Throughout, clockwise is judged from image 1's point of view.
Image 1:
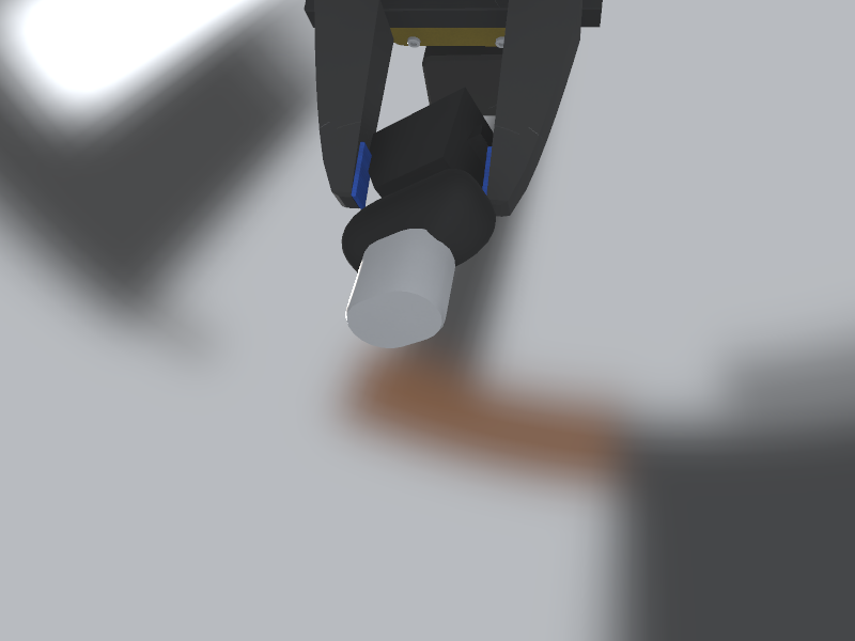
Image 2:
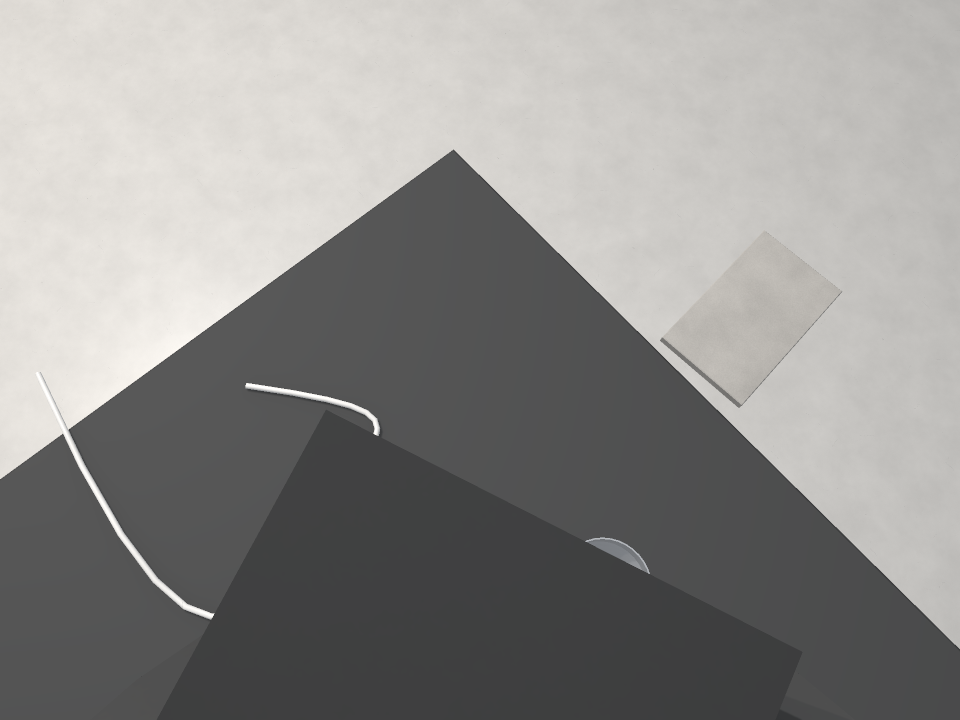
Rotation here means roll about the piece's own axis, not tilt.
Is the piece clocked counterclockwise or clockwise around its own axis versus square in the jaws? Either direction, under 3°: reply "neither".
Counterclockwise

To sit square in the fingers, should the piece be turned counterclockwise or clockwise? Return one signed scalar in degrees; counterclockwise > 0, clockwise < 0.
-27.6
